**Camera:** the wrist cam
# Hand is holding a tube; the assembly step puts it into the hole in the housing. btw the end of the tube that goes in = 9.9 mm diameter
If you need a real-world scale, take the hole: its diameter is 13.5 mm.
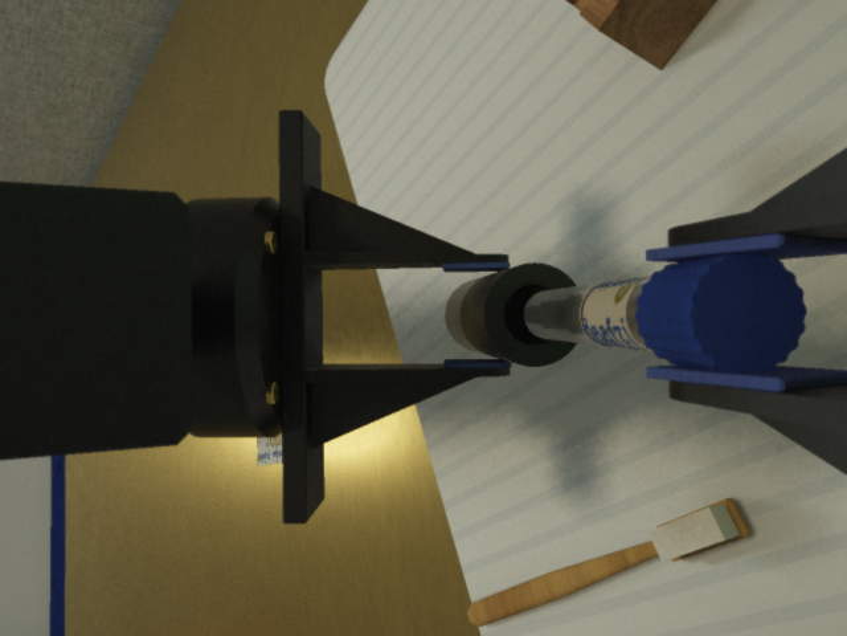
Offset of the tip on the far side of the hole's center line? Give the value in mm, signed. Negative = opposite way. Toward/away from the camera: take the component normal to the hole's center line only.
0.0
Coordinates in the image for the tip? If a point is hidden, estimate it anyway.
(546, 314)
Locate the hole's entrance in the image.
(535, 314)
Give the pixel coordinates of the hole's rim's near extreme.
(504, 315)
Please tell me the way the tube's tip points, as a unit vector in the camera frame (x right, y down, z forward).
[-0.10, 0.00, 0.99]
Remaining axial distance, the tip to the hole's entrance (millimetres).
8.5 mm
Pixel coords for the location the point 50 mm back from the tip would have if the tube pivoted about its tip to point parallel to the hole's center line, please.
(662, 313)
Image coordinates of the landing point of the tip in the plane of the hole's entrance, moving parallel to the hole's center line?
(535, 314)
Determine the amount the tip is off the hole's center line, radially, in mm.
0.0 mm
